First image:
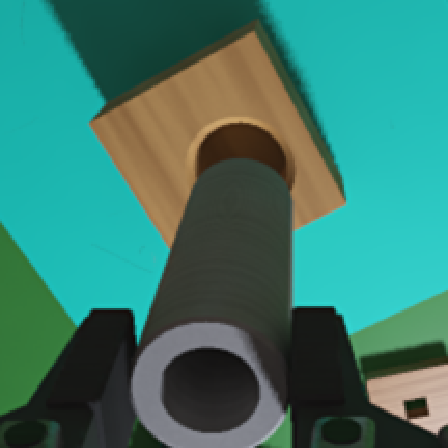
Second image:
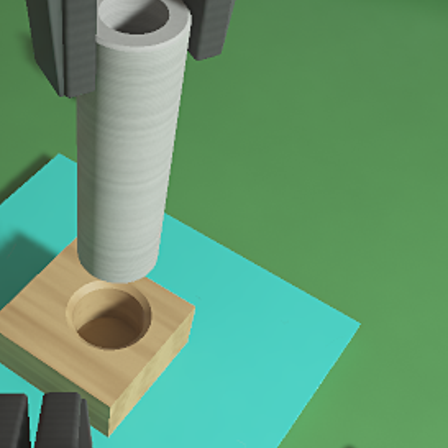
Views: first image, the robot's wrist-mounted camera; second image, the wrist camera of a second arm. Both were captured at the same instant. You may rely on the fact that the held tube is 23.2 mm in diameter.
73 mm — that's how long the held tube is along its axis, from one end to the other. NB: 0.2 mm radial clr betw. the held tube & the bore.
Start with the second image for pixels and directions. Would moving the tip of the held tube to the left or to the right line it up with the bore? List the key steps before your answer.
Tip at (117, 251), bore at (108, 313)
Gap along the axis ≈ 29.3 mm
Pushed straight in, it lands at (113, 310)
Its miss has a component of 4.6 px to the right
Scale that way ≈ 3.11 px/mm
Offset = 4.6 / 3.11 = 1.5 mm
Answer: Left
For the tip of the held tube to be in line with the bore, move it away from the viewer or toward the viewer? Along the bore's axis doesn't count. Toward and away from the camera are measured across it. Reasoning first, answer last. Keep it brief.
The second image: tip at (117, 251), bore at (108, 313)
The first image: tip at (241, 209), bore at (240, 170)
Let g be the gap along the axis, d the offset away from the second image's camera, and s the offset to the right in the second image
s ≈ 1.5 mm
In the second image it looks 18.0 mm out along the axis: 0.58 g + 0.82 d = 18.0
In the first image it looks 8.2 mm out along the axis: 0.31 g - 0.91 d + 0.26 s = 8.2
Solving: g = 29.1 mm, d = 1.3 mm
Answer: Toward
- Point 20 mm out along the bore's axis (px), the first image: (235, 197)
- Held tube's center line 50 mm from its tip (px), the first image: (222, 315)
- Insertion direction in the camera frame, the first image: [0.00, -0.42, 0.91]
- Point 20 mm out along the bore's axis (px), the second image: (111, 274)
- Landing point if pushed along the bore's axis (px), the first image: (248, 168)
